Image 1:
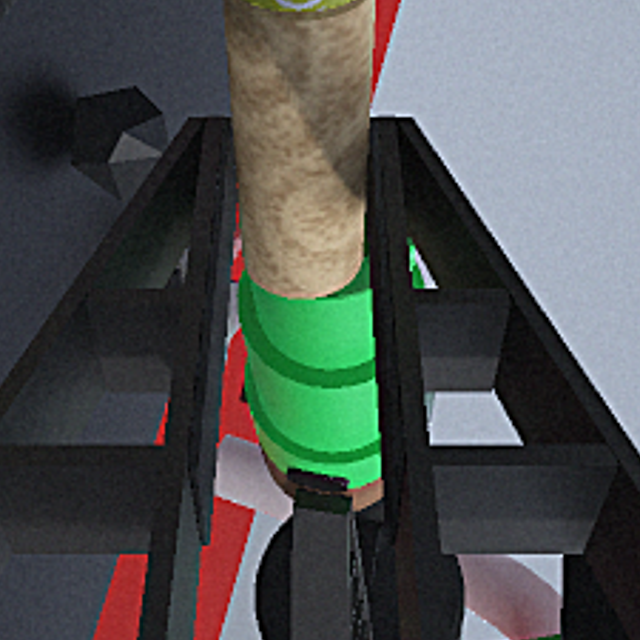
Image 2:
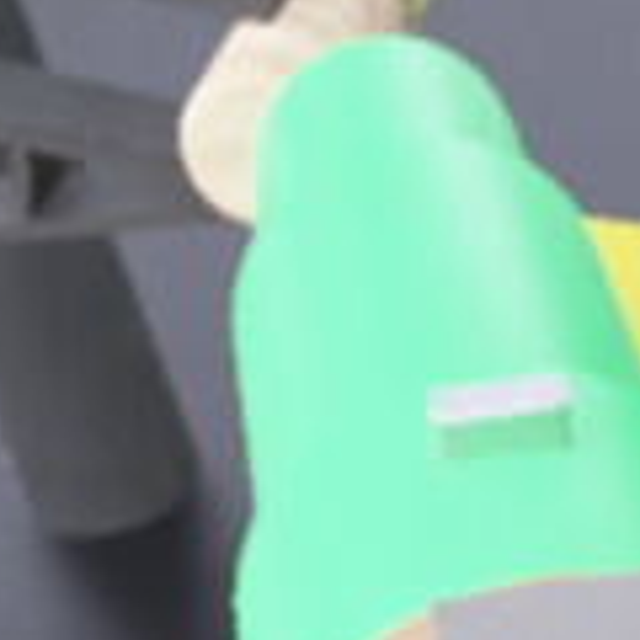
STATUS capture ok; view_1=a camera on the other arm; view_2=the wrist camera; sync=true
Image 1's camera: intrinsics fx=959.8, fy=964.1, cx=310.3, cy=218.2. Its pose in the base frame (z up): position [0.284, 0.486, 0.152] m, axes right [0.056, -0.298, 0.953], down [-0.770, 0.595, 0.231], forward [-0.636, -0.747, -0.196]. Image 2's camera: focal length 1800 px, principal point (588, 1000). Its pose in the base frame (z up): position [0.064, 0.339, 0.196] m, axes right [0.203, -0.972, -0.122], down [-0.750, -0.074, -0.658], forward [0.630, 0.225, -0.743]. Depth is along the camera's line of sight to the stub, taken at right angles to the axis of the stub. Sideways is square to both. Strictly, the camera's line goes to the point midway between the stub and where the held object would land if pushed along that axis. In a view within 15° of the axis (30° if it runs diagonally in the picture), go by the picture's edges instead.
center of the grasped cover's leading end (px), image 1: (328, 216)
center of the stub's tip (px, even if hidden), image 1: (302, 258)
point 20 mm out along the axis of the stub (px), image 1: (303, 366)
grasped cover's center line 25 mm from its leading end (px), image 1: (331, 296)
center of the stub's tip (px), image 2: (256, 156)
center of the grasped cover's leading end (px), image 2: (386, 177)
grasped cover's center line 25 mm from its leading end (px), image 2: (425, 326)
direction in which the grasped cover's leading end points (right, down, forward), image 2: [-0.19, -0.74, 0.64]
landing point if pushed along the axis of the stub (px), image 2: (396, 152)
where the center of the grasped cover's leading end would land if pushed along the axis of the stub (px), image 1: (329, 185)
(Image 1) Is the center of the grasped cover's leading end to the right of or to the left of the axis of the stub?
right
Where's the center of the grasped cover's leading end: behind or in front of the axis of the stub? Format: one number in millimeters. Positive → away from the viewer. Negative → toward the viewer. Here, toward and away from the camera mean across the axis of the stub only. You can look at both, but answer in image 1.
12
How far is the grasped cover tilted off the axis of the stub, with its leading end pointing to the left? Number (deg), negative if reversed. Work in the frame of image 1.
2
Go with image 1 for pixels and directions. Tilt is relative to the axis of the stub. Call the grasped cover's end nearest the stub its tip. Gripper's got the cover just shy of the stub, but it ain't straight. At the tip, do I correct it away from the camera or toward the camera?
Away
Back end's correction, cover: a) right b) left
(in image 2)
b
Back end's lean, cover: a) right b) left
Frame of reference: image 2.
a
